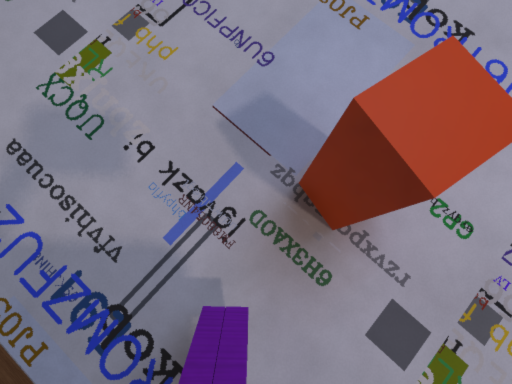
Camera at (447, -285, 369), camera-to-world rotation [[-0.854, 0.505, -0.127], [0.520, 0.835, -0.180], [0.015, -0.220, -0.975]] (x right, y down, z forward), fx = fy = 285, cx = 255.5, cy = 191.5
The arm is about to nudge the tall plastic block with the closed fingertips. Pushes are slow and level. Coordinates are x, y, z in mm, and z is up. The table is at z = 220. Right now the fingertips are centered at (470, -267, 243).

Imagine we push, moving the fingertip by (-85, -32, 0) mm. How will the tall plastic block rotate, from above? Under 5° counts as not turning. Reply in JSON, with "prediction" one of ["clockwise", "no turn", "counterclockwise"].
{"prediction": "clockwise"}
